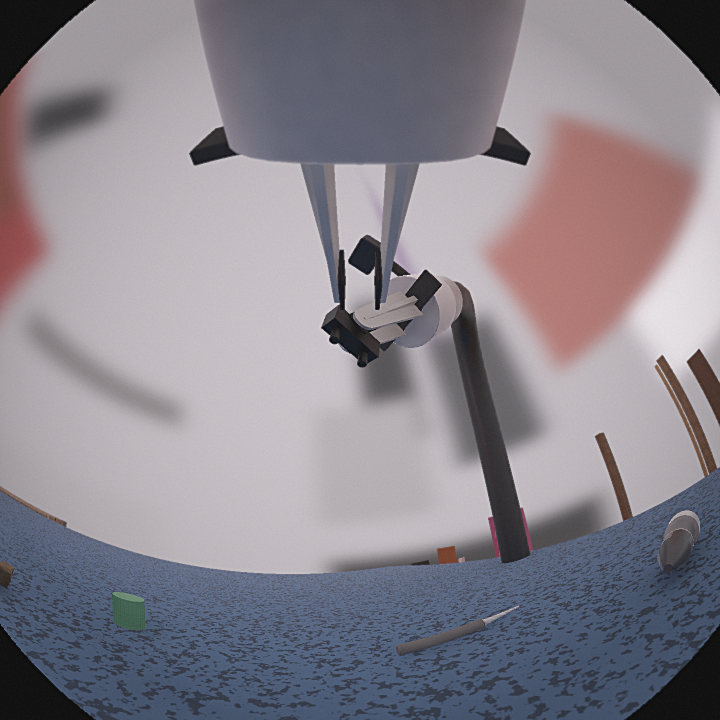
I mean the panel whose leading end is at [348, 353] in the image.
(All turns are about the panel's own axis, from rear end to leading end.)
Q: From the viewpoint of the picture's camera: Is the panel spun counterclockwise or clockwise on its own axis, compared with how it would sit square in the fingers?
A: clockwise
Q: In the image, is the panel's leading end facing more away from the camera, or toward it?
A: toward
